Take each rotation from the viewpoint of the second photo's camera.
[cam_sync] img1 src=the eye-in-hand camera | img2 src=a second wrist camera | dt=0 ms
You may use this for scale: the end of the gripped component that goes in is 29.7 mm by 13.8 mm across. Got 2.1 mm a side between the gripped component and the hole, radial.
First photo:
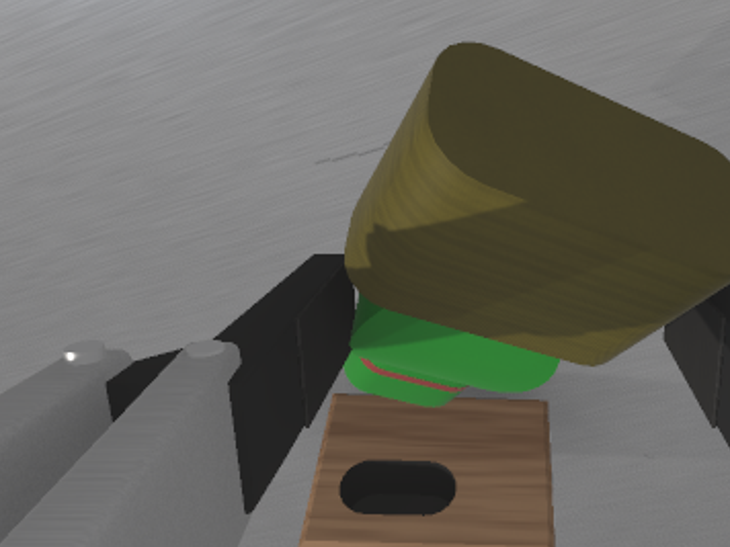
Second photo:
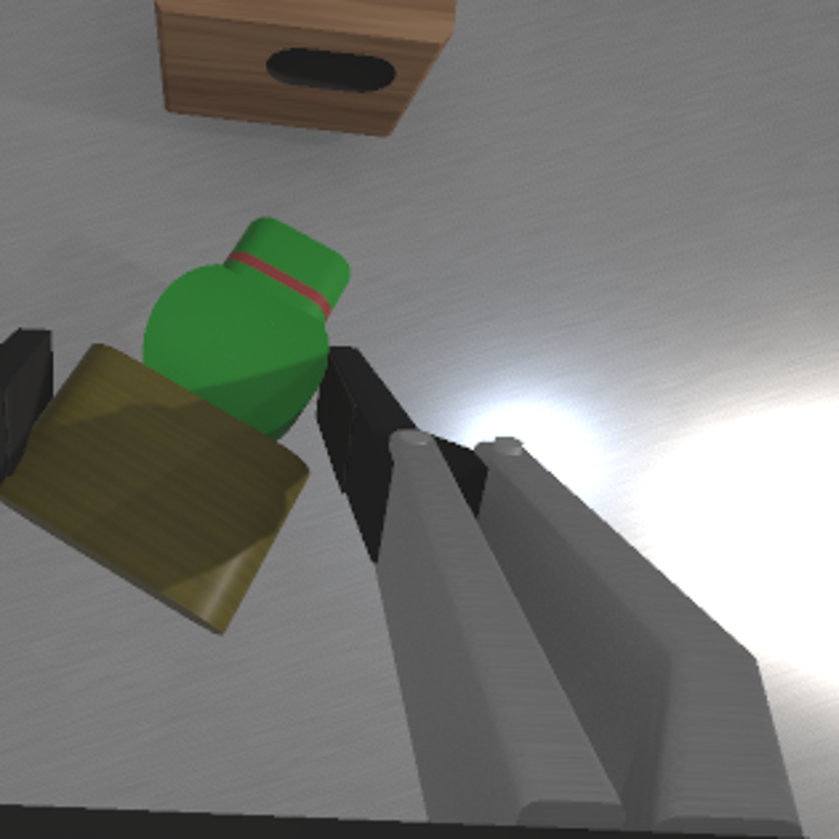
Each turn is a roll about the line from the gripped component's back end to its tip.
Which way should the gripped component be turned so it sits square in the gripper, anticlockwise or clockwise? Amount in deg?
4° anticlockwise
